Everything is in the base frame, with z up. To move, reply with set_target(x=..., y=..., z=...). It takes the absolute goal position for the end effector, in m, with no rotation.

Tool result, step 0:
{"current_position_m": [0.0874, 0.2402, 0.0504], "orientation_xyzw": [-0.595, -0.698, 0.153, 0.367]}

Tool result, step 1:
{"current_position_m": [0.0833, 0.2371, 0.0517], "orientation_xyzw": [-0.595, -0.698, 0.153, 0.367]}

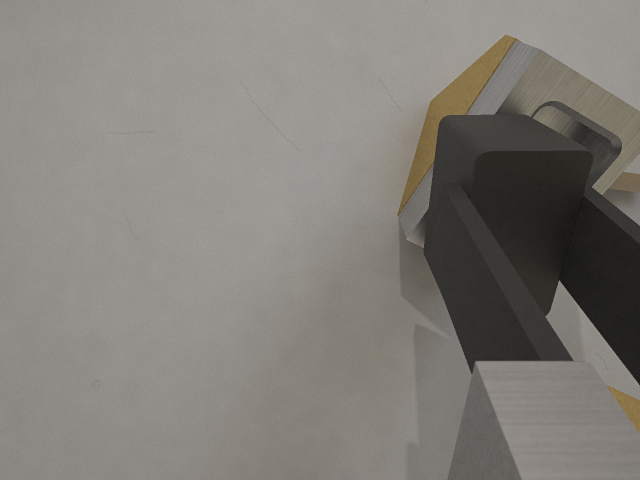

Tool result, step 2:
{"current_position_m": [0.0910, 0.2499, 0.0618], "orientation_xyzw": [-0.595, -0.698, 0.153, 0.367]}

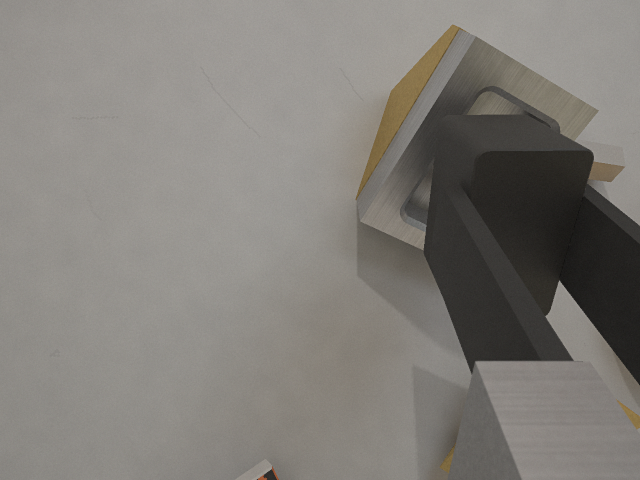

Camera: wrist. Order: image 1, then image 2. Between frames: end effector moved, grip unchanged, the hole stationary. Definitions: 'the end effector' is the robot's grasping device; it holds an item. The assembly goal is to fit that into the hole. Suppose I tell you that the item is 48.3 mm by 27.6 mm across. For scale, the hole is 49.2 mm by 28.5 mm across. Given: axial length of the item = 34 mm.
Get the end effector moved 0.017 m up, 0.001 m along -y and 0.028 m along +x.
set_target(x=0.1190, y=0.2489, z=0.0788)
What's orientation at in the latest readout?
[-0.595, -0.698, 0.153, 0.367]
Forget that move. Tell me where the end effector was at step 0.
[0.0874, 0.2402, 0.0504]
